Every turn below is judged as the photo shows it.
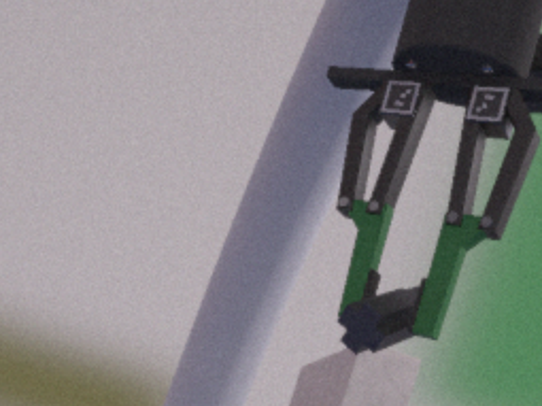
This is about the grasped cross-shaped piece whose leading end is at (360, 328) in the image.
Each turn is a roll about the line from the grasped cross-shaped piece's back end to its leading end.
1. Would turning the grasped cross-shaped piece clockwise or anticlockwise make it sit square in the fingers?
Anticlockwise
